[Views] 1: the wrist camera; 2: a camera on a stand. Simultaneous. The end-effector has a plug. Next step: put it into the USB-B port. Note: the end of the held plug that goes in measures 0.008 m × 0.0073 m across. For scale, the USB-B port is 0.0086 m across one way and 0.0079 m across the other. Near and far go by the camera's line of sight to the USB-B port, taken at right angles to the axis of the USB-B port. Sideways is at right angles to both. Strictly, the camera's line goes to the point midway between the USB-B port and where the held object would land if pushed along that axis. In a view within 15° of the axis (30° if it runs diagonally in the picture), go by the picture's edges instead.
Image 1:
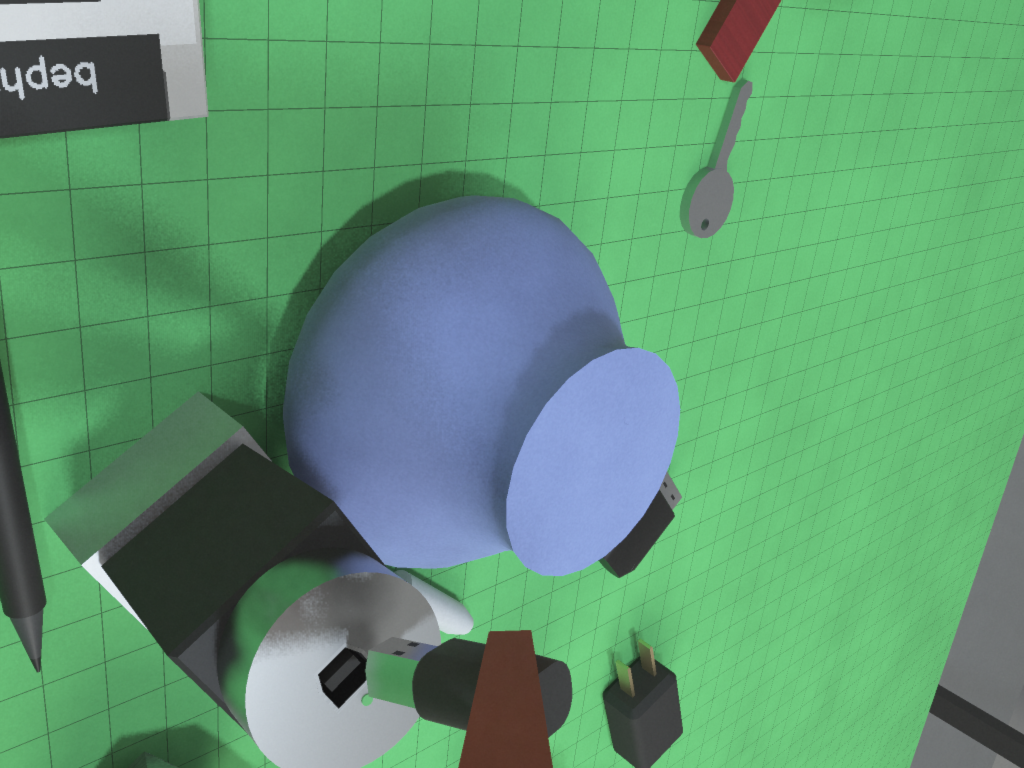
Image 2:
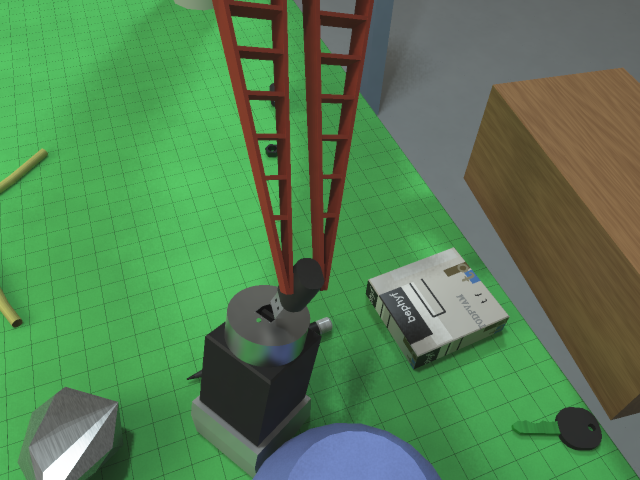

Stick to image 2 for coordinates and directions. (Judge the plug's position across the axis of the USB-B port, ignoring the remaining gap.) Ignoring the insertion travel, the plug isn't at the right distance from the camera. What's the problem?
It's too close to the camera.
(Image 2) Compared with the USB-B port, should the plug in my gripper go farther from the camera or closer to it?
It should go farther from the camera.
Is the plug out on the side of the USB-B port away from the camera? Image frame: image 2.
No
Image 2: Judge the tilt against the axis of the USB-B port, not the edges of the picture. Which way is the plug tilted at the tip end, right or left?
Left
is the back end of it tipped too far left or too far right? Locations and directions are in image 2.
right
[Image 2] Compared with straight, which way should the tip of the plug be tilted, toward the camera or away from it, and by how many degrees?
Toward the camera, 16.2°
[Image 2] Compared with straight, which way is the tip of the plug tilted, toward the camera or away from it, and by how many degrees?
Away from the camera, 16.2°
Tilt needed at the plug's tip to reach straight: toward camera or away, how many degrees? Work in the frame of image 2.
Toward, 16.2°
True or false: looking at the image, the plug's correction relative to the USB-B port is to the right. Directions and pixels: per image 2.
False
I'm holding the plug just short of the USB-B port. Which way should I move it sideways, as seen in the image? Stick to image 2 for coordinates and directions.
Left.
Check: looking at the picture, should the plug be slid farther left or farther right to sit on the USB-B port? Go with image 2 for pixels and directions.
Farther left
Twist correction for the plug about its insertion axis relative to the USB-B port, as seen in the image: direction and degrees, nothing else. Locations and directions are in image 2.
counterclockwise 33.0°
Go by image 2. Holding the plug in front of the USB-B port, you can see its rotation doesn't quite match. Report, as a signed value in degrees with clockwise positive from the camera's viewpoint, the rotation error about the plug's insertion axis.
+33.0 degrees
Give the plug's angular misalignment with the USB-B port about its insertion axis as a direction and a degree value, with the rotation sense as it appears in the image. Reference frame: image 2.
clockwise 33.0 deg
